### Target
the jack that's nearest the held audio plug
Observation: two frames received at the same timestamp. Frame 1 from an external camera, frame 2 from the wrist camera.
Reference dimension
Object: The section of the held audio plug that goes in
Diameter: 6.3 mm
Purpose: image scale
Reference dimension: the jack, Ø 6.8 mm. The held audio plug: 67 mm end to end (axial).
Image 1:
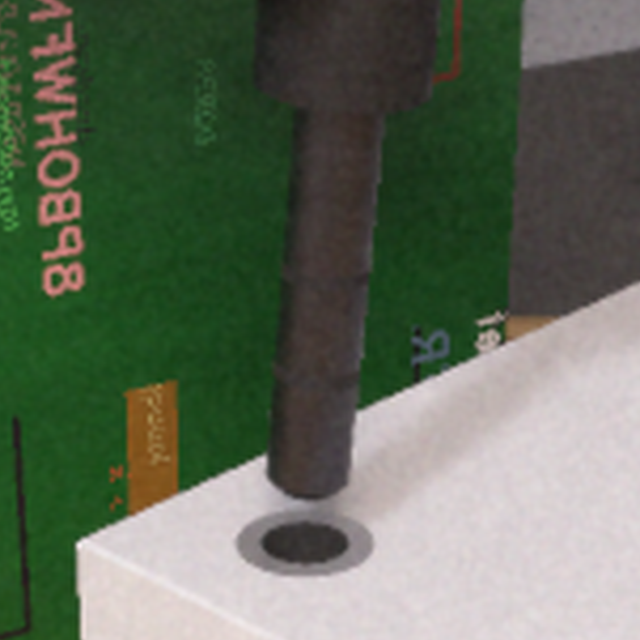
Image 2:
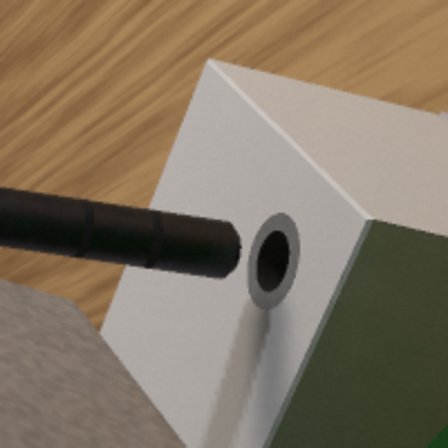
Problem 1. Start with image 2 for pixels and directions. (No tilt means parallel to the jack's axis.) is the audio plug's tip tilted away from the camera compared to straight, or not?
no
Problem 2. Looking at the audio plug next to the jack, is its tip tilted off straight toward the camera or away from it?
Its tip is tilted off toward the camera.
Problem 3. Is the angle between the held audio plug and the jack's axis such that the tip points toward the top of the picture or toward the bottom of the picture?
up
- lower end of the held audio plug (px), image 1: (306, 488)
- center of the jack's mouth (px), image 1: (305, 543)
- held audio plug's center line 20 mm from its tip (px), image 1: (329, 227)
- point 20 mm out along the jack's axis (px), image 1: (307, 294)
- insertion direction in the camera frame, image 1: [0.00, 0.80, 0.60]
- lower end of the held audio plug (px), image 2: (232, 251)
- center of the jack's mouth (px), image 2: (272, 261)
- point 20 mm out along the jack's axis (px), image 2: (98, 221)
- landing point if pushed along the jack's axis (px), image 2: (272, 260)
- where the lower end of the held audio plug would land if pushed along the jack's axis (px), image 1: (306, 543)
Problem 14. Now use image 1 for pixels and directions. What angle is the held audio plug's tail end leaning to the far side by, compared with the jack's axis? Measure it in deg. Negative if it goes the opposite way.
3
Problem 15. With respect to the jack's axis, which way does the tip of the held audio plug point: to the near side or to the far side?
near side
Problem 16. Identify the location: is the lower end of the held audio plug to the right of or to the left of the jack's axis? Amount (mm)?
0.1 mm right
